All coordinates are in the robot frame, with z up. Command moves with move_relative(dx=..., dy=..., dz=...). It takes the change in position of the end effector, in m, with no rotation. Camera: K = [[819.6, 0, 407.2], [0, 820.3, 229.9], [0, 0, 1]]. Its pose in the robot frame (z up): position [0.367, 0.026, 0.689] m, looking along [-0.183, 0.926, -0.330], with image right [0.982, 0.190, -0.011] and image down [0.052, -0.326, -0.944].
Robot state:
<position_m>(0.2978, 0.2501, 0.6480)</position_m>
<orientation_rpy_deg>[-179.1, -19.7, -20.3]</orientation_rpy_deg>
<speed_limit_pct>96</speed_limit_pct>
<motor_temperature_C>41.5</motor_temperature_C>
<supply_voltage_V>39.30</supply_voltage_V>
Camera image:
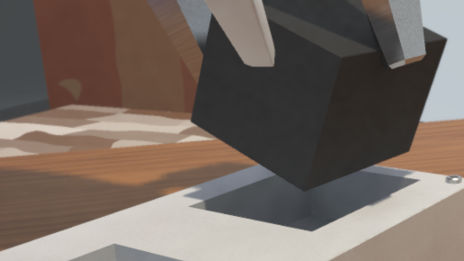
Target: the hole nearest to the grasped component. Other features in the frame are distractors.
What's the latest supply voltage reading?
39.30 V
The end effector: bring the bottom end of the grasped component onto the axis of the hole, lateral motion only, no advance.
move_relative(dx=0.0022, dy=-0.0056, dz=0.0000)
